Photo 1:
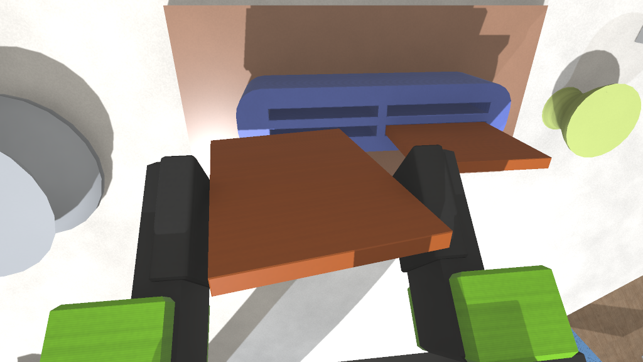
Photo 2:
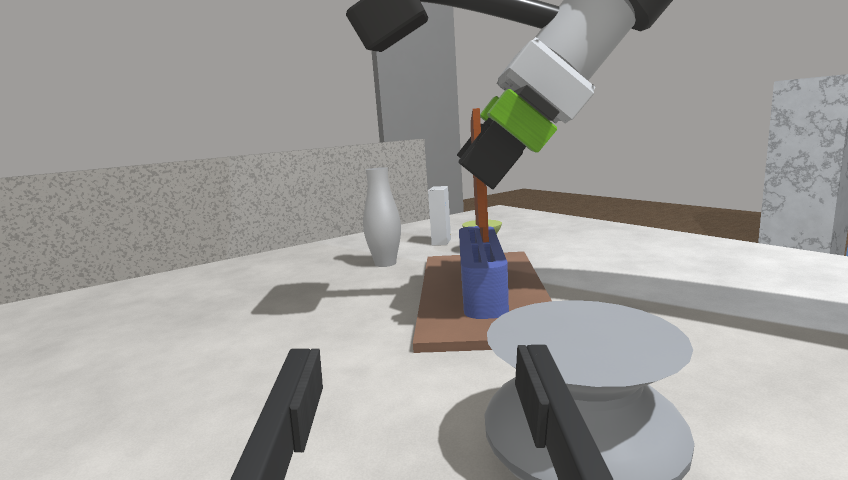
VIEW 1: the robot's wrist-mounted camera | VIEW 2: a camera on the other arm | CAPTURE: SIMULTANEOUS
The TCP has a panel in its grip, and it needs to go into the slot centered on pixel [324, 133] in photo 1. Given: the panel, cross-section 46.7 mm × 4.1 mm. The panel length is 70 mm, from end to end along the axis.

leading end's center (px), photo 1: (278,139)
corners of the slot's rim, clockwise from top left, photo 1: (269,129), (377,125), (376,136), (270,140)
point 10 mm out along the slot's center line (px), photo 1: (327,140)
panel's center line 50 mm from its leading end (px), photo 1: (314,208)
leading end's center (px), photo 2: (480,225)
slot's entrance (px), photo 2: (489,251)
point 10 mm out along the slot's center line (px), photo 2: (488,237)
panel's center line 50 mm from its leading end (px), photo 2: (476,147)
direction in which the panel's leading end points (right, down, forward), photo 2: [0.06, 1.00, 0.06]
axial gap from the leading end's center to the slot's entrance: 23 mm
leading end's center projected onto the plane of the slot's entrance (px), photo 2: (482,260)
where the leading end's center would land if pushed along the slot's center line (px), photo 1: (278,121)
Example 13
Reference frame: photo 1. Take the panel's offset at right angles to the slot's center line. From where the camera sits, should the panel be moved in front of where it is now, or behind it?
behind
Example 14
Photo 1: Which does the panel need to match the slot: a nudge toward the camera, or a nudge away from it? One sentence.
It needs a nudge away from the camera.
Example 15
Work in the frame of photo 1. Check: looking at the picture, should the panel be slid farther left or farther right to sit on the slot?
Farther right
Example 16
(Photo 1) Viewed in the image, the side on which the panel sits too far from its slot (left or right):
Left
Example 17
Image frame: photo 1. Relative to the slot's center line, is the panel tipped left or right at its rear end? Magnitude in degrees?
right, 10°
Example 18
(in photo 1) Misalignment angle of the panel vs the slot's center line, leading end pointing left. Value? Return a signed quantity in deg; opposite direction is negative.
10
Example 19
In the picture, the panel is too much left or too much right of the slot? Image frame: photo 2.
Too much left
